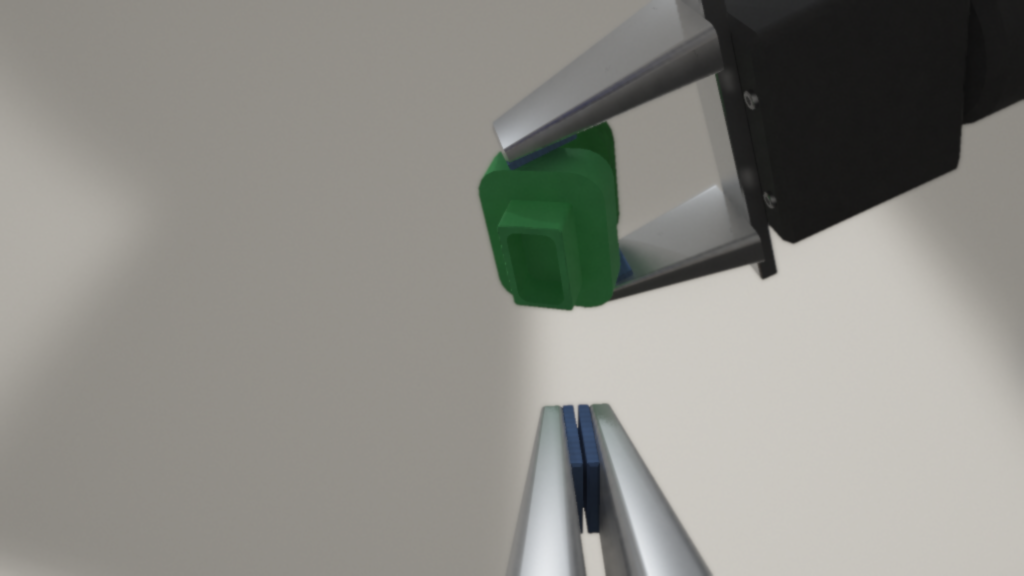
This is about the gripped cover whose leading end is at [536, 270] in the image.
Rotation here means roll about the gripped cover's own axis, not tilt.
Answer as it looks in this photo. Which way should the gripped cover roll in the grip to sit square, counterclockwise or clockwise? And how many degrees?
12° counterclockwise
